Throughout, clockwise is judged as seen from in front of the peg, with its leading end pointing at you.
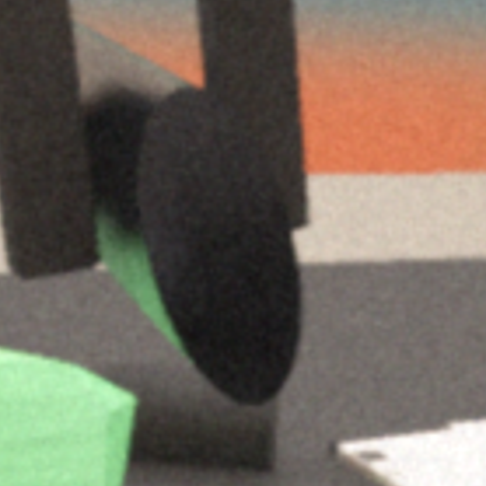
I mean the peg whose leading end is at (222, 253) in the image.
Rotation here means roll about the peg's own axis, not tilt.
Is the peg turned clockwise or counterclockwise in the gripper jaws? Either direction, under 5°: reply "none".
Counterclockwise
